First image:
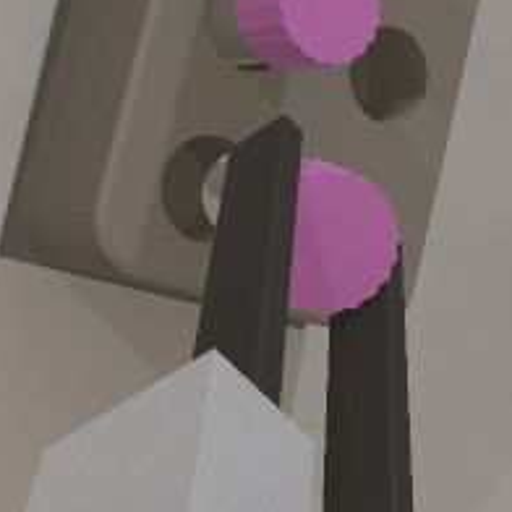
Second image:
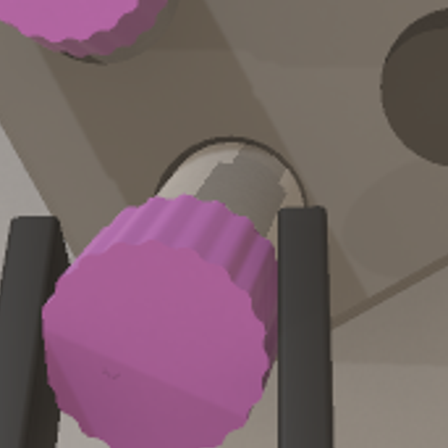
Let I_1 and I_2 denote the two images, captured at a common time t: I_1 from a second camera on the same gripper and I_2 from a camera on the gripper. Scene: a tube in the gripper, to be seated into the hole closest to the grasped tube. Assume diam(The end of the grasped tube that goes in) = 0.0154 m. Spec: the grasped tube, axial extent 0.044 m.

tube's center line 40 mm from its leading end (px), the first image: x=324, y=238
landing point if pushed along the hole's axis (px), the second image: x=241, y=209

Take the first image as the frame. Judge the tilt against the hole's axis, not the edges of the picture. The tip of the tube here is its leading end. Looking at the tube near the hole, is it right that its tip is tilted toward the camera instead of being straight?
No
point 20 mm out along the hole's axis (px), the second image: x=215, y=216

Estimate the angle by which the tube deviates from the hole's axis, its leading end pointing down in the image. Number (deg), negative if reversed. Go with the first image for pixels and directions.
-8

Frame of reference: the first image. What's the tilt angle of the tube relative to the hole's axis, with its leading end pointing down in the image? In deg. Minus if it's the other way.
-8
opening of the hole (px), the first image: x=210, y=189
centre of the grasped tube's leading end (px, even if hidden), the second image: x=236, y=208
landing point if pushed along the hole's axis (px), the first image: x=218, y=191
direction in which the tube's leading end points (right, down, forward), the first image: [-0.36, -0.16, 0.92]
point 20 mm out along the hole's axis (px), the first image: x=270, y=191
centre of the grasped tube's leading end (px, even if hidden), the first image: x=247, y=192
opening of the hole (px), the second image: x=230, y=216

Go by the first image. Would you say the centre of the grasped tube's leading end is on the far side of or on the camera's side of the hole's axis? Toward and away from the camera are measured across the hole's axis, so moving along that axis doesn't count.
far side
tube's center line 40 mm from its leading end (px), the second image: x=161, y=337
